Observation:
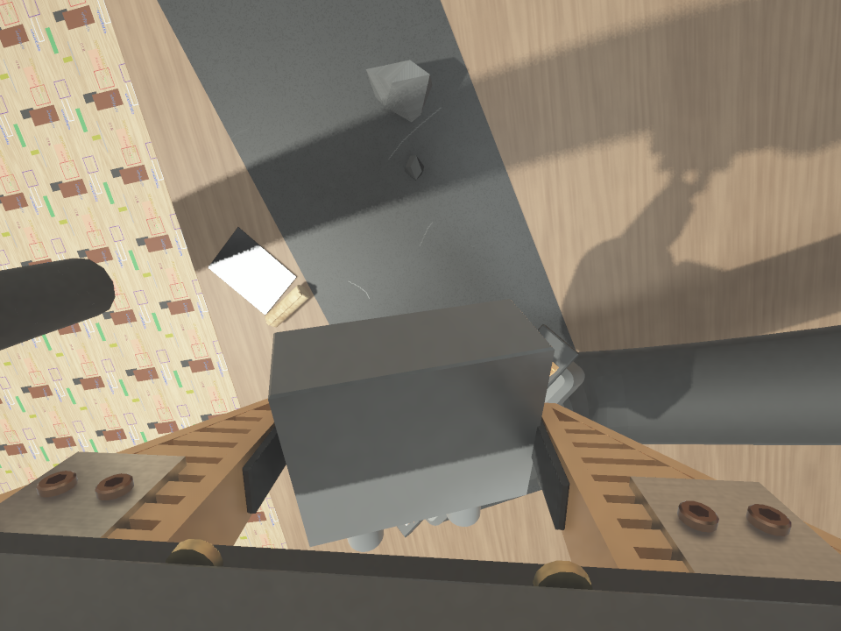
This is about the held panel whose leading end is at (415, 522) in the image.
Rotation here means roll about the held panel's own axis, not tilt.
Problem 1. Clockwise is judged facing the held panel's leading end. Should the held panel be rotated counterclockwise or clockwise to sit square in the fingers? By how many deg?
counterclockwise, 17.6°

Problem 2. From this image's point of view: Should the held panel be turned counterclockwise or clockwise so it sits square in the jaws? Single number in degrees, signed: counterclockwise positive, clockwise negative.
-17.6

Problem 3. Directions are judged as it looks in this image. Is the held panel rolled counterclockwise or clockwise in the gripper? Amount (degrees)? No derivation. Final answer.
counterclockwise, 17.6°
